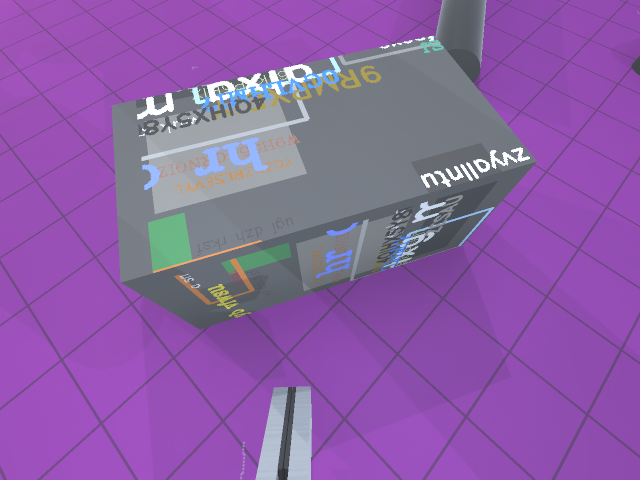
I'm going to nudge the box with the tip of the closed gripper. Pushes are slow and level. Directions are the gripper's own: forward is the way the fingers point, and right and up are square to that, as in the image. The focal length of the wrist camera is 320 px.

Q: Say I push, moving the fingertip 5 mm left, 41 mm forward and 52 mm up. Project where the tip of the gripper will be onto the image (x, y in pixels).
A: (283, 232)

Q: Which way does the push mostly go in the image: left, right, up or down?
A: up

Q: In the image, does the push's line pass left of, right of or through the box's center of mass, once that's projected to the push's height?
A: Left of it

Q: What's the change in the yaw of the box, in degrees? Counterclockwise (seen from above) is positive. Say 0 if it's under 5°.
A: -17
